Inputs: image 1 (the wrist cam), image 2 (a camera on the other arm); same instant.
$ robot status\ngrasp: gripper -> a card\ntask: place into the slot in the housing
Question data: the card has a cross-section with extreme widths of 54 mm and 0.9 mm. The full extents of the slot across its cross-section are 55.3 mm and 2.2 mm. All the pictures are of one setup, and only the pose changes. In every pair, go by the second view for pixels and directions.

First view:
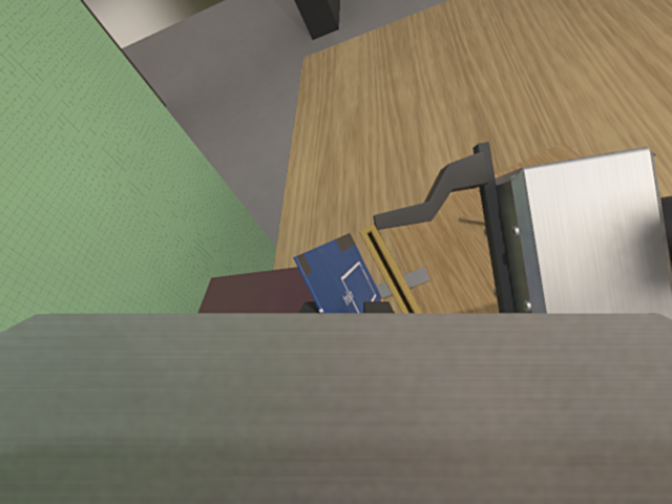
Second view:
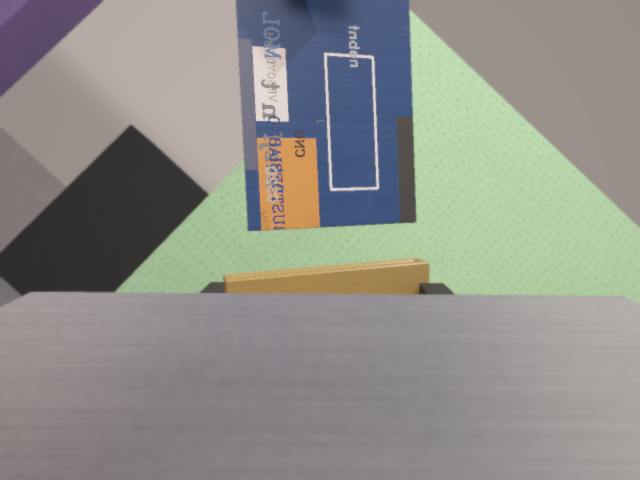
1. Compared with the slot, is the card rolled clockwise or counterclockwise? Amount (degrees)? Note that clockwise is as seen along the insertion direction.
Clockwise, 2°

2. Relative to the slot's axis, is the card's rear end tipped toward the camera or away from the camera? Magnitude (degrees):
Away, 5°

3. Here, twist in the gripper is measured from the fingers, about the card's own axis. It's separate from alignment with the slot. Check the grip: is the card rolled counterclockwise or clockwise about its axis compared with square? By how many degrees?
Counterclockwise, 27°

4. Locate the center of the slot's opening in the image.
(331, 267)

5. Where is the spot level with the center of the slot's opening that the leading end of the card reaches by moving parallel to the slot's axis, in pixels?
(337, 261)

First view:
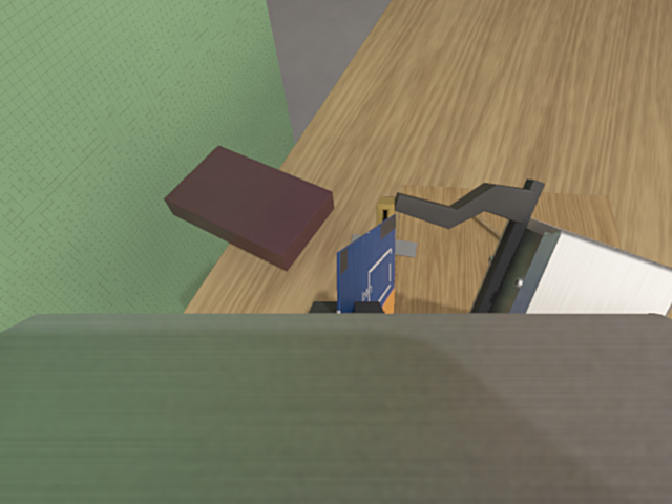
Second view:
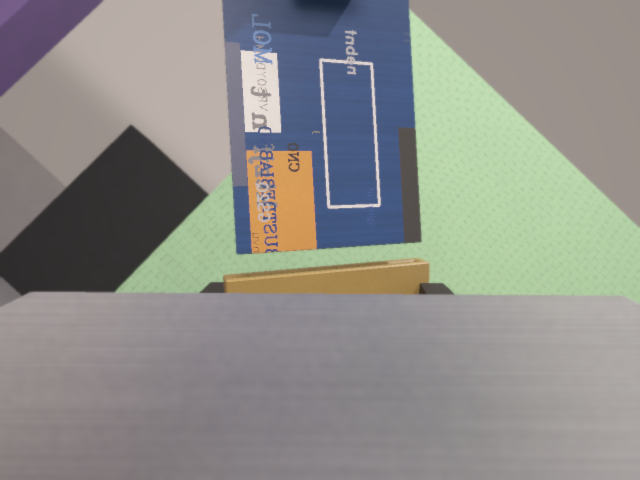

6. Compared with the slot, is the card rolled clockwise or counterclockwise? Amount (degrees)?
0°

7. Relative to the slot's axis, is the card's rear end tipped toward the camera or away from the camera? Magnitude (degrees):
Away, 8°

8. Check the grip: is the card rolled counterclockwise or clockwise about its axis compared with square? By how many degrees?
0°

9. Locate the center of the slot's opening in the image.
(331, 267)

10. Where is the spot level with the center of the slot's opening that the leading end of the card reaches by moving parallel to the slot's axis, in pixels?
(335, 271)

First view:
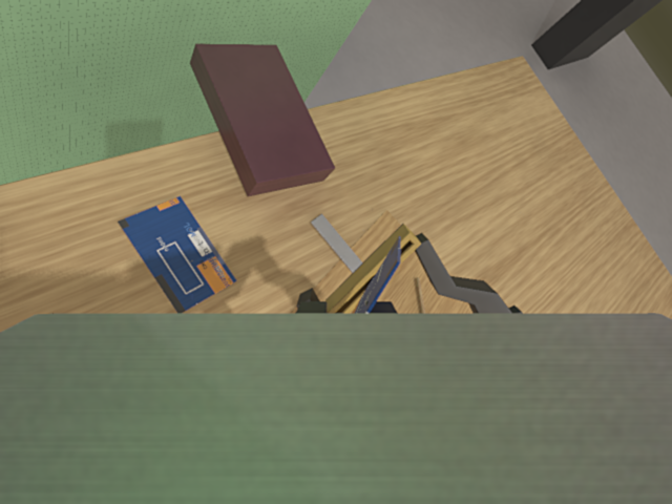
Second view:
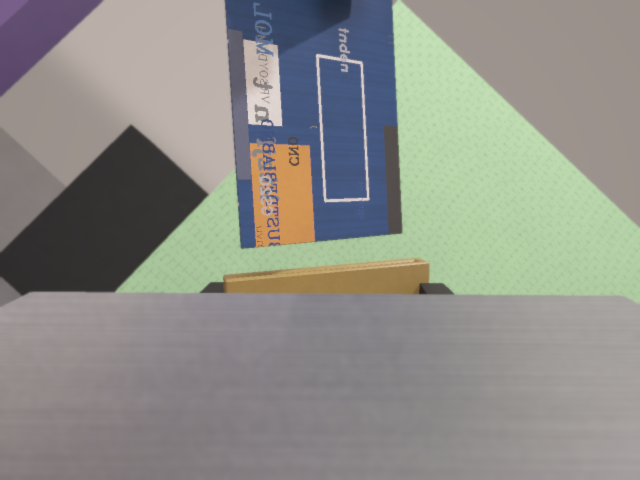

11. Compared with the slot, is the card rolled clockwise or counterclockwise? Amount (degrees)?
Counterclockwise, 14°

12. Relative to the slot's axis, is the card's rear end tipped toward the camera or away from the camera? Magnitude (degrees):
Away, 5°

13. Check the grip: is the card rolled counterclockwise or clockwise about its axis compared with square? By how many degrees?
Clockwise, 31°

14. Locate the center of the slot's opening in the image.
(331, 267)

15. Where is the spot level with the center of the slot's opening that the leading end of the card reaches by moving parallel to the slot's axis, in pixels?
(331, 267)
